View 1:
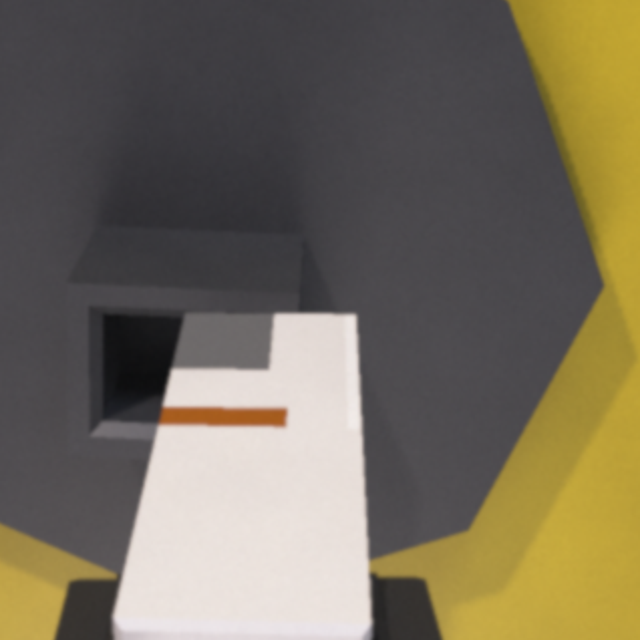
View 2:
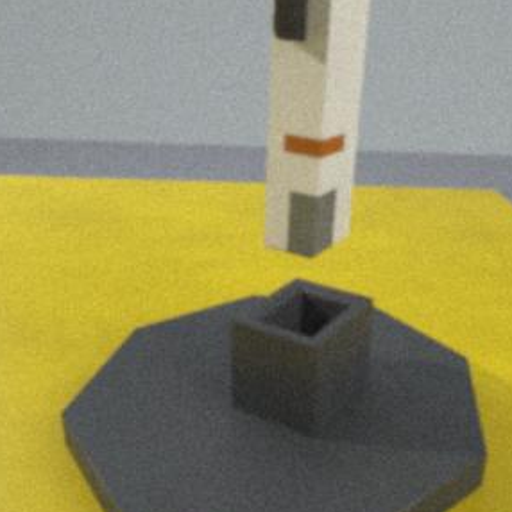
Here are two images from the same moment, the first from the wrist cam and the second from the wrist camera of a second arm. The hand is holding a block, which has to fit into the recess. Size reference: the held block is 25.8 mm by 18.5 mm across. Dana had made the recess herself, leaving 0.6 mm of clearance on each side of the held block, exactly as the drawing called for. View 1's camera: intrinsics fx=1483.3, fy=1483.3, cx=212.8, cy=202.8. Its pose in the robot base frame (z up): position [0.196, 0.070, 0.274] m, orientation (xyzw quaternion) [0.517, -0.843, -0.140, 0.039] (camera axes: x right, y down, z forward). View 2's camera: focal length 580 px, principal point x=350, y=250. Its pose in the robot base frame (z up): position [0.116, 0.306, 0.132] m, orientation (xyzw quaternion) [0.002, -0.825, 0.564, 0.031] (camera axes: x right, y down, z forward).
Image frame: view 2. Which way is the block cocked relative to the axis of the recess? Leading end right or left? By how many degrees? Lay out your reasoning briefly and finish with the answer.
Leading end at x=307, y=242
50 mm back along its center line: x=317, y=93
If it were straight, that would be at x=311, y=93
The difference has a component of 5.4 px right
At about 3.21 px/mm, that's 5.4 / 3.21 = 1.7 mm
Its tail end leans asin(1.7 / 50) = 2° that way, so its leading end points left
Answer: 2 deg left

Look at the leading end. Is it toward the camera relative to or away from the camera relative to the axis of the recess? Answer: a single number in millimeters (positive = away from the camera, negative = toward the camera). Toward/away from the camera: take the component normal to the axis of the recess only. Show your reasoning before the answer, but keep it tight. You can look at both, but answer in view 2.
View 2: leading end at x=307, y=242, recess at x=305, y=308
View 1: leading end at x=270, y=367, recess at x=180, y=376
Let g be the gap along the axis, d the offset away from view 2's camera, and s the offset to the right in view 2
s ≈ -0.1 mm
In view 2 it looks 22.5 mm out along the axis: 0.89 g + 0.46 d = 22.5
In view 1 it looks -4.8 mm out along the axis: 0.4 g - 0.62 d + 0.67 s = -4.8
Solving: g = 16.0 mm, d = 18.0 mm
Answer: 18.0

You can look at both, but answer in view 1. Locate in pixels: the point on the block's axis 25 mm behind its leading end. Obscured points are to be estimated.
x=264, y=442

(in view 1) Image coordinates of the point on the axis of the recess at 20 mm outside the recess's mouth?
x=167, y=426

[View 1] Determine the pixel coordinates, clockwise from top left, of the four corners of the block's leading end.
x=191, y=316, x=349, y=317, x=348, y=417, x=194, y=415

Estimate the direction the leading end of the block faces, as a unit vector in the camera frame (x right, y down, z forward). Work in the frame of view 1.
[0.07, -0.31, 0.95]

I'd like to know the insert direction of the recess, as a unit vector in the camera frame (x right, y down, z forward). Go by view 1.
[0.08, -0.28, 0.96]

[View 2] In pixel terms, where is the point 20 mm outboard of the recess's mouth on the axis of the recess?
x=307, y=251

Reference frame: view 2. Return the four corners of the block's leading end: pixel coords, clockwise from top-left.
x=267, y=247, x=303, y=227, x=344, y=238, x=312, y=259

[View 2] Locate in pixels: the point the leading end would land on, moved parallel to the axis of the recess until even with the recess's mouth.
x=306, y=285

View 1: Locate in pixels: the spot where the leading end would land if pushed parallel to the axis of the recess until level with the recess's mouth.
x=275, y=329

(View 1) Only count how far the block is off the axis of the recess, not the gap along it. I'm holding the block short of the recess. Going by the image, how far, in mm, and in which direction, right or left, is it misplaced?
13.9 mm, right

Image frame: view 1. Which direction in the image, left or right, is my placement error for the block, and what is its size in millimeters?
Right, 13.9 mm
